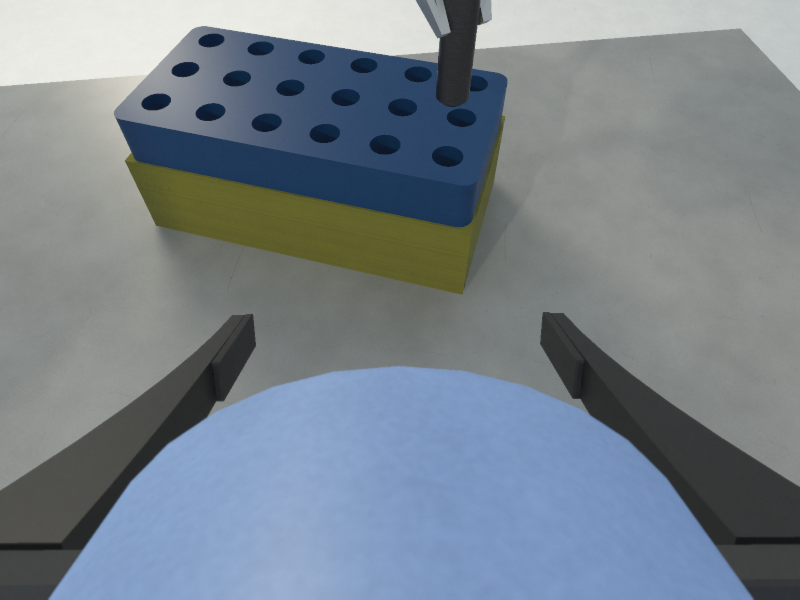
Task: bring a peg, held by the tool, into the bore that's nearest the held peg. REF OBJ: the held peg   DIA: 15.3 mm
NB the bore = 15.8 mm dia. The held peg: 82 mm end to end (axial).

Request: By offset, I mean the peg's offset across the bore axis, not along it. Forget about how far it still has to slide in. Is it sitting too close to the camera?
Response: No
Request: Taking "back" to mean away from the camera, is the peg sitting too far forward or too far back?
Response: too far back
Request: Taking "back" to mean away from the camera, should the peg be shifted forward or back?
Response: forward
